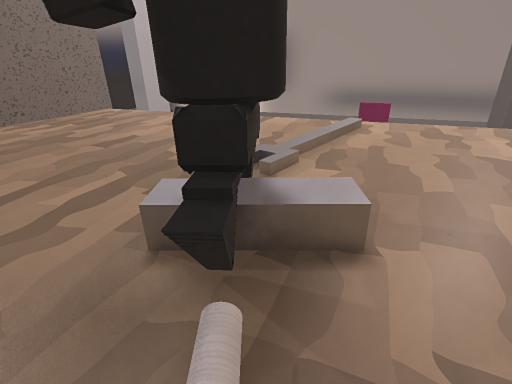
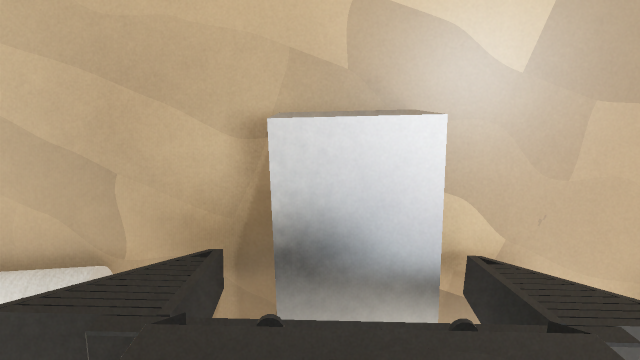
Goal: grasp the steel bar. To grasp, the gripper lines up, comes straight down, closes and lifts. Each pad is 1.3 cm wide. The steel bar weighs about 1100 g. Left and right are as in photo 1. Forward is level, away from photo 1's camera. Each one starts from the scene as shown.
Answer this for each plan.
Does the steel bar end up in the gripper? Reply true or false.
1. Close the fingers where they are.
true
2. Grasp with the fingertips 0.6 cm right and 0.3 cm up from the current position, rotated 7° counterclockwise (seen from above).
true
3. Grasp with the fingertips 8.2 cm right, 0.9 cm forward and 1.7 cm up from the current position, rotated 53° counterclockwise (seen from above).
false
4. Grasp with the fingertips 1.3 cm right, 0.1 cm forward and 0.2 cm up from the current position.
true
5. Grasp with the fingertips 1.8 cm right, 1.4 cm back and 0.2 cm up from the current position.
true
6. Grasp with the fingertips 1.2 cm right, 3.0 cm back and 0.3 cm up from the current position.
false
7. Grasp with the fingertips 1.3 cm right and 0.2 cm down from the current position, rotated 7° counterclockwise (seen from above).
true
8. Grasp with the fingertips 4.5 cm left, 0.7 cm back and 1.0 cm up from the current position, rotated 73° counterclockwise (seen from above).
false
